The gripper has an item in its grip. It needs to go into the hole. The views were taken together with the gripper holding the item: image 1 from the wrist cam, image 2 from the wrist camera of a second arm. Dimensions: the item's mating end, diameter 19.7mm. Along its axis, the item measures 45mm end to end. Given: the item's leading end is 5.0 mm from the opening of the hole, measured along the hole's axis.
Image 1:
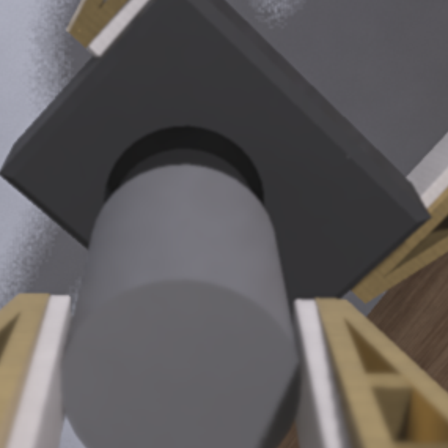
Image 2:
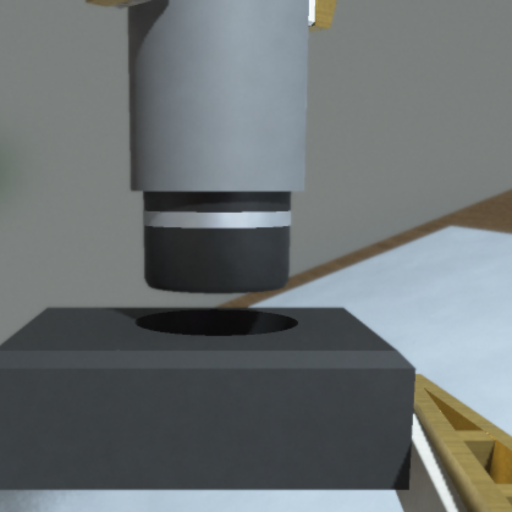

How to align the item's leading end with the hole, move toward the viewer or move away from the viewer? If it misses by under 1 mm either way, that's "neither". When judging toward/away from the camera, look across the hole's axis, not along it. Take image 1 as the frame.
neither
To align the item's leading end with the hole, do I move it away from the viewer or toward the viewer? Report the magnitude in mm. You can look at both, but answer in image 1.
0 mm
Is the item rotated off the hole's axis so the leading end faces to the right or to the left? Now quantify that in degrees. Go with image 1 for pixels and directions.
0.0°
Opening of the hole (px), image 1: (184, 203)
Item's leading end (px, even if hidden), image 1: (183, 216)
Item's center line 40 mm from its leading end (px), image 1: (181, 362)
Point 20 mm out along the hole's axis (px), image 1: (183, 261)
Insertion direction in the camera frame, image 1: [0.02, -0.42, 0.91]
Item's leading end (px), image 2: (216, 285)
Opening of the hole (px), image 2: (216, 321)
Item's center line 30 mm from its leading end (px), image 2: (217, 53)
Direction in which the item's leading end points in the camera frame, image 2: [0.00, 0.98, 0.20]
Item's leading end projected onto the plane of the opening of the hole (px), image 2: (216, 321)
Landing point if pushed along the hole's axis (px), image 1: (184, 203)
